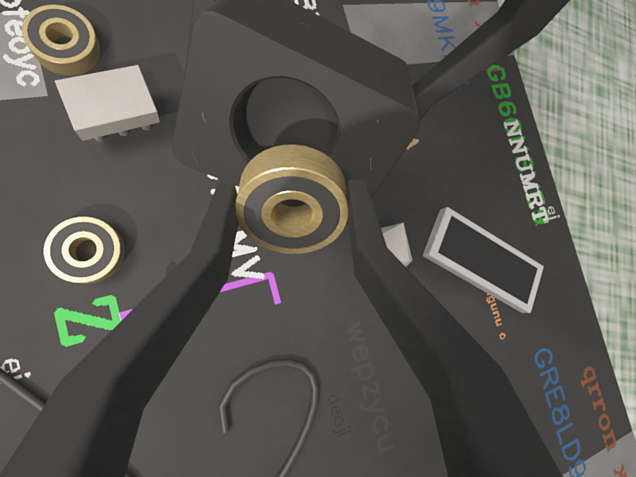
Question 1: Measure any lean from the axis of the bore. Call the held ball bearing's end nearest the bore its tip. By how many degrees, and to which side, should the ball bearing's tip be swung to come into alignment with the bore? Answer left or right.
7 degrees, right

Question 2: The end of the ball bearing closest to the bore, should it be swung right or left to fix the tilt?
It should be swung right.

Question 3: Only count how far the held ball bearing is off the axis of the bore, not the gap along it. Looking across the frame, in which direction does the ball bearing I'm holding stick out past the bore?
To the right.

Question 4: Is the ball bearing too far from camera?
Yes

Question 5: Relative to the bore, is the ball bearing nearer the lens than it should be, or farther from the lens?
Farther

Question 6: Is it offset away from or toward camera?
Away
